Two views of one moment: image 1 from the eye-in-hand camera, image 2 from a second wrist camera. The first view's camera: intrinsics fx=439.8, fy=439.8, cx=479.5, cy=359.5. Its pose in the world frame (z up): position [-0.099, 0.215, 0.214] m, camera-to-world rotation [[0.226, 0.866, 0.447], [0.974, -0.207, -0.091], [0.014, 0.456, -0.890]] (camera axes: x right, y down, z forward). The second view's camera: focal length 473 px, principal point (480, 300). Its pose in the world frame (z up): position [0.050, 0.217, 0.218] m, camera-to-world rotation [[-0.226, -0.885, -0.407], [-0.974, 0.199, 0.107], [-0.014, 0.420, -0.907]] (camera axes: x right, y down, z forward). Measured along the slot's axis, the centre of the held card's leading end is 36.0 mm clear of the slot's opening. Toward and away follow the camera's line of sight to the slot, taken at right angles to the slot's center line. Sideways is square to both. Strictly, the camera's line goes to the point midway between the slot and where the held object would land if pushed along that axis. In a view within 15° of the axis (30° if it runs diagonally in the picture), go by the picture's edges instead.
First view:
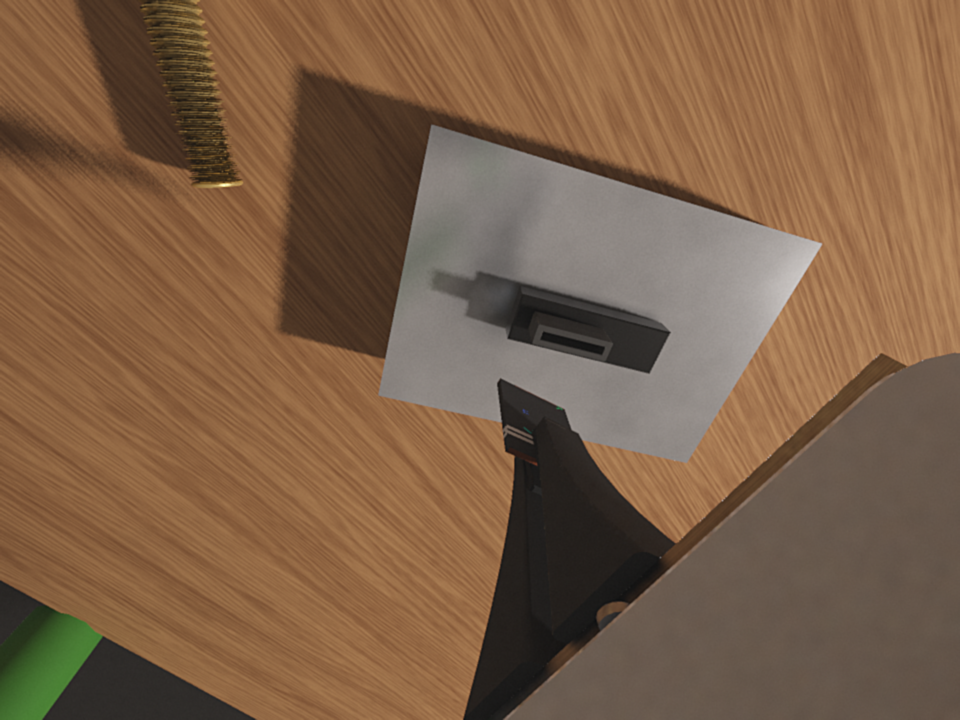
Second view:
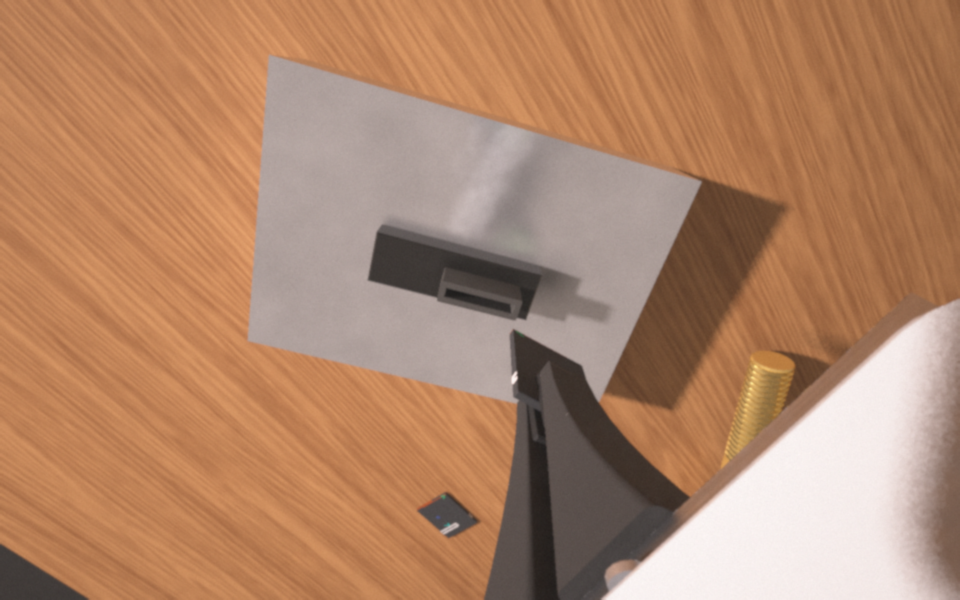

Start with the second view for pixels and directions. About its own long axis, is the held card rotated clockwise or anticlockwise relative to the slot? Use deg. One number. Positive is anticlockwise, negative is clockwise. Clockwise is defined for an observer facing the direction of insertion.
-15

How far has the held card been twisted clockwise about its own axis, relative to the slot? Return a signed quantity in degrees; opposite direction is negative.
15
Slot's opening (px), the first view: (572, 343)
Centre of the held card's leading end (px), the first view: (531, 396)
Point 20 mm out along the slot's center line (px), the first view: (584, 368)
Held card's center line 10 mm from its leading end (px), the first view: (535, 414)
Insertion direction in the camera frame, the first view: [-0.01, -0.46, 0.89]
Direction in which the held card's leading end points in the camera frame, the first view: [-0.03, -0.48, 0.88]
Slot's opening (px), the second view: (479, 301)
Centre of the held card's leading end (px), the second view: (546, 349)
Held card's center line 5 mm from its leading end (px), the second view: (547, 358)
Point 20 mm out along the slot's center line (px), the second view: (478, 327)
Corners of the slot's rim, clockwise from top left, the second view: (446, 288), (514, 305), (511, 313), (444, 297)
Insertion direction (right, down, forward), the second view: [0.01, -0.42, 0.91]
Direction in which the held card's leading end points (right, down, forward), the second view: [0.03, -0.39, 0.92]
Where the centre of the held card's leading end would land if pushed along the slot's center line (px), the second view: (534, 298)
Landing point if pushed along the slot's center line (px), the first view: (520, 346)

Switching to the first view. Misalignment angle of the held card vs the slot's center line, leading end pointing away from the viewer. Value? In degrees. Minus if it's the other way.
-2
